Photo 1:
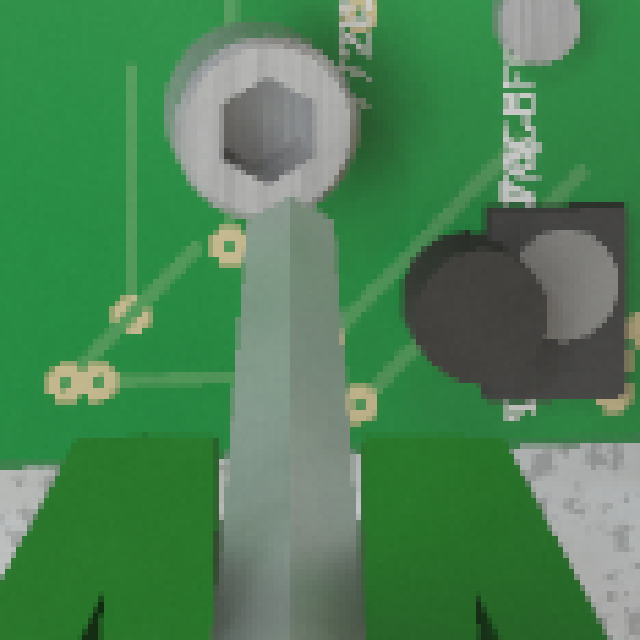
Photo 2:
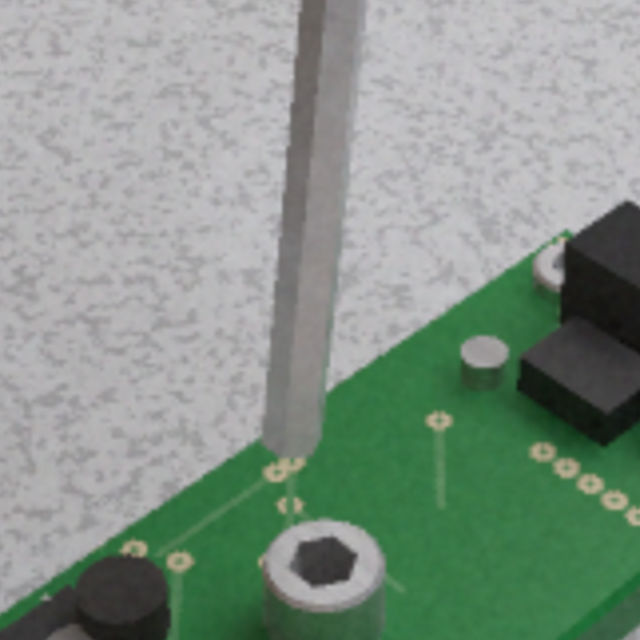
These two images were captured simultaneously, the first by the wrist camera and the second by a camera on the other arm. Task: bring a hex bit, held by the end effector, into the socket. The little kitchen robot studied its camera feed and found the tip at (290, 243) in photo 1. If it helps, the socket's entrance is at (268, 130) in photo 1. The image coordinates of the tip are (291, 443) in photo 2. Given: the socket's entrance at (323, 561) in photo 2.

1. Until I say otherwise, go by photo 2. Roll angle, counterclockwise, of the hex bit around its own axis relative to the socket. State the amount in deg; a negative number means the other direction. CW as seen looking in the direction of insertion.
0.0
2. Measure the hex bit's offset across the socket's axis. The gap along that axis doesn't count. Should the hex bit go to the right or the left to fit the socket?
It should go to the right.
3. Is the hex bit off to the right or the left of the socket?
It's off to the left.
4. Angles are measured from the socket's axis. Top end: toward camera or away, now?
away
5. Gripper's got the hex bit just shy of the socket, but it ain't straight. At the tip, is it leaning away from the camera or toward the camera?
Toward
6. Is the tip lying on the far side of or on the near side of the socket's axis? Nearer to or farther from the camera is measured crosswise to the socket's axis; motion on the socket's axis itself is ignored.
Far side
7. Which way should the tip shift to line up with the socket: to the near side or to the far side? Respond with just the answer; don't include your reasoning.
Near side
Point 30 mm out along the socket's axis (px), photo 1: (377, 280)
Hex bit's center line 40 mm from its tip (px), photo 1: (289, 564)
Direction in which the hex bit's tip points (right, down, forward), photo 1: [-0.01, -0.02, 1.00]
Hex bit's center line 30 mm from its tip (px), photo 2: (327, 73)
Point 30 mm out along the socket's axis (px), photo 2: (315, 239)
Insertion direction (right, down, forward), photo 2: [0.01, 0.78, 0.63]
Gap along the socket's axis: 9 mm
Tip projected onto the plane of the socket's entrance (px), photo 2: (294, 535)
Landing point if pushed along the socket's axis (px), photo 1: (262, 199)
